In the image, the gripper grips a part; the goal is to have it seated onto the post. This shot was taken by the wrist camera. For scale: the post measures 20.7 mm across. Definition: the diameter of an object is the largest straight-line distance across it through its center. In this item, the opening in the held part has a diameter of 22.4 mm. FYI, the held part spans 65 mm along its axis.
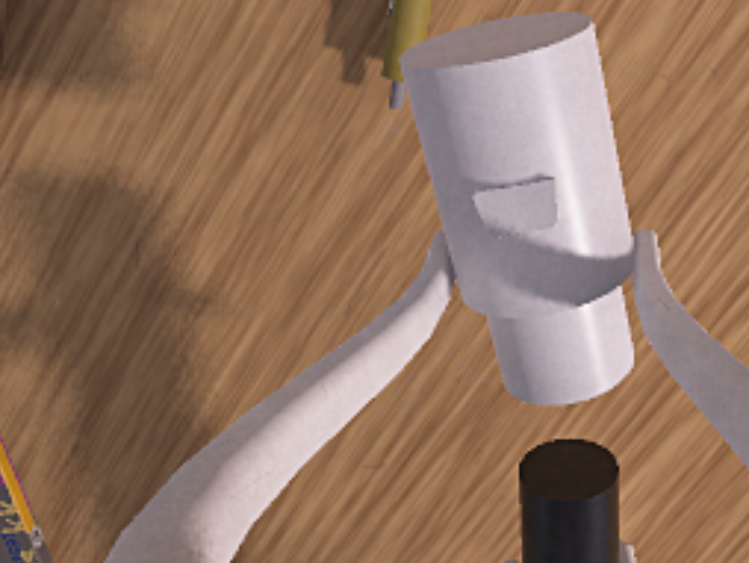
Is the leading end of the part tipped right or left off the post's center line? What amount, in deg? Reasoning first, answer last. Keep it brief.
Leading end at [568, 367]
50 mm back along its center line: [514, 123]
If it were straight, that would be at [564, 120]
The difference has a component of 49.8 px left
At about 5.76 px/mm, that's 49.8 / 5.76 = 8.6 mm
Its back end leans asin(8.6 / 50) = 10° that way, so its leading end points right
So: Right, 10 deg
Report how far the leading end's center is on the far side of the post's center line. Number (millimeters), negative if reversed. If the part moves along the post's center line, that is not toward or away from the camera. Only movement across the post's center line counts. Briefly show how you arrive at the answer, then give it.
Leading end at [568, 367], post at [568, 468]
Gap along the axis ≈ 25.3 mm
Pushed straight on, it lands at [570, 474]
Its miss has a component of 5.5 px toward the camera
Scale that way ≈ 3.06 px/mm
Offset = 5.5 / 3.06 = 1.8 mm
So: -1.8
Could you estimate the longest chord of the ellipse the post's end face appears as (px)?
100 px
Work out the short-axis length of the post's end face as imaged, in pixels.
63 px
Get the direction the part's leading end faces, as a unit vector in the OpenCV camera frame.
[0.18, 0.90, 0.39]
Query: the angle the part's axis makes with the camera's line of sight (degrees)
59 deg
